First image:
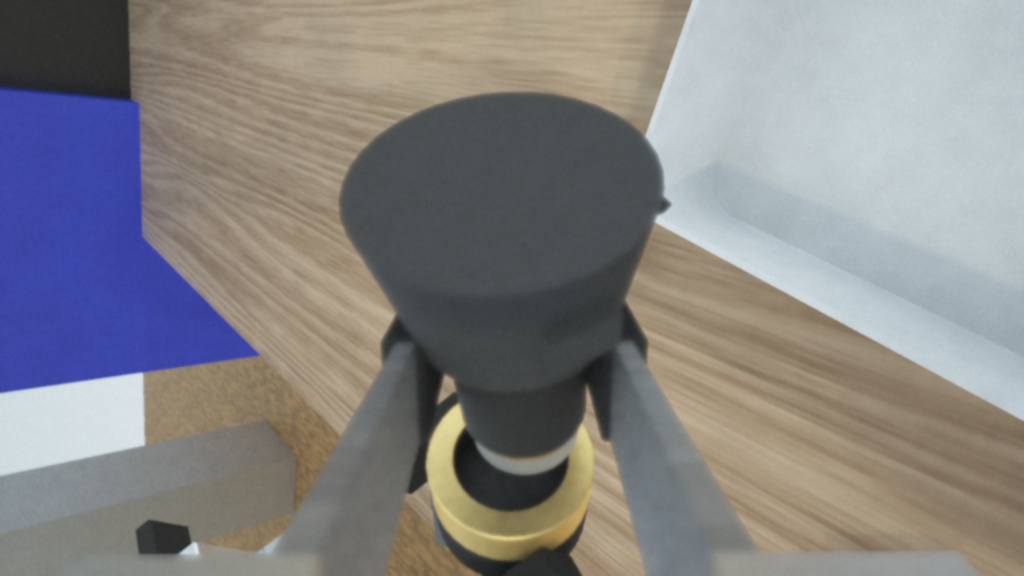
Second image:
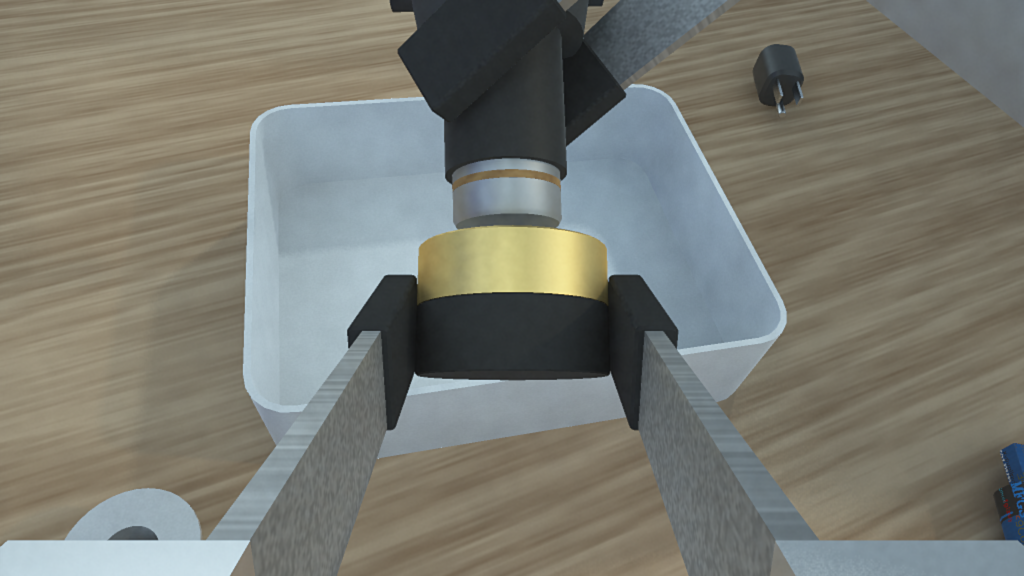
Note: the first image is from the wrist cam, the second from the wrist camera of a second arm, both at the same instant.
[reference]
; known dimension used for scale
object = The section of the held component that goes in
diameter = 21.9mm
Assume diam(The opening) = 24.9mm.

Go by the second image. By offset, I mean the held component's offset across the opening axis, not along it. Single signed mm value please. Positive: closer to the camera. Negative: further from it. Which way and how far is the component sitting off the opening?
-4.3
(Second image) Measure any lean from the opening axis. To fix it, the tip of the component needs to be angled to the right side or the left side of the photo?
It needs to be angled to the left side.
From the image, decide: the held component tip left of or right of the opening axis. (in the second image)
left
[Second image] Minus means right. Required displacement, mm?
-1.0 mm
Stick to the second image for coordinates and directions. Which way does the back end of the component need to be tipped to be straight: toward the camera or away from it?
The back end needs to be tipped away from the camera.
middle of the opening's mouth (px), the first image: (510, 455)
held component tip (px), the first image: (526, 428)
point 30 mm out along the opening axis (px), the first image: (509, 373)
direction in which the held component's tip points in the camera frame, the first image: [0.07, 0.67, 0.74]
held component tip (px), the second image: (507, 225)
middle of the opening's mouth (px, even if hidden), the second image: (512, 250)
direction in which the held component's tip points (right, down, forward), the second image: [0.03, 0.99, -0.12]
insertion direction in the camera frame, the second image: [0.00, 0.98, -0.18]
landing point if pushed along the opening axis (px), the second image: (507, 255)
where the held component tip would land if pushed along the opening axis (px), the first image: (525, 443)
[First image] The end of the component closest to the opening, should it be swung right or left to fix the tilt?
It should be swung left.
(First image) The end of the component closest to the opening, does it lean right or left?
It leans right.
